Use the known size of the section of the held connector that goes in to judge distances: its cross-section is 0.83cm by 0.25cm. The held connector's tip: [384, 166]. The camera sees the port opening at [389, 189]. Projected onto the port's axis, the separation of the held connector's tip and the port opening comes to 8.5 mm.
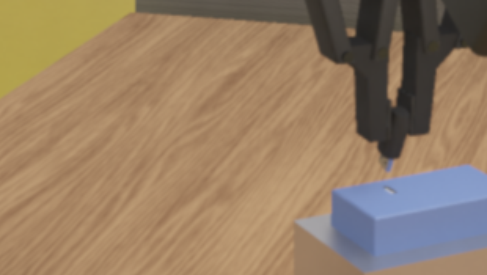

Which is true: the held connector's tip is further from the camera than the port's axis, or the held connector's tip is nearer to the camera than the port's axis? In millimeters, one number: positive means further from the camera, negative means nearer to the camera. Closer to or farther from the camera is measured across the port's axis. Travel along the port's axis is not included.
3.3
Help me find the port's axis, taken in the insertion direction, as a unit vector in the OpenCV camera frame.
[0.03, 0.97, 0.22]
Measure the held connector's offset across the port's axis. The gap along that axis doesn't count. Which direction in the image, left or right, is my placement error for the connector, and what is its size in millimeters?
Left, 2.4 mm
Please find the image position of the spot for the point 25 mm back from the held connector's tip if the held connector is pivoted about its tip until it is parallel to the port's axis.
[384, 107]
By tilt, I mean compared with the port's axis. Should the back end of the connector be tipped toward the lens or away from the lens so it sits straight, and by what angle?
Away from the lens, 13°
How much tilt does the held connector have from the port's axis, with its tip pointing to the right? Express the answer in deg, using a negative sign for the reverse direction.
-13
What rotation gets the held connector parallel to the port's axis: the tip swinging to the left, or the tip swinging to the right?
right
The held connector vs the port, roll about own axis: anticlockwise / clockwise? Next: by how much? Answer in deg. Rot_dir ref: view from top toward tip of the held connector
Unclear from this view: somewhere between 9° clockwise and 27° anticlockwise. A closer look or another angle would help.
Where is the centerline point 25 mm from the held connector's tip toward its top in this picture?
[399, 115]
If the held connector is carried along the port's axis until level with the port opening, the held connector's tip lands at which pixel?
[383, 186]
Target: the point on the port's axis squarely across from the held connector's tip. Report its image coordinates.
[390, 169]
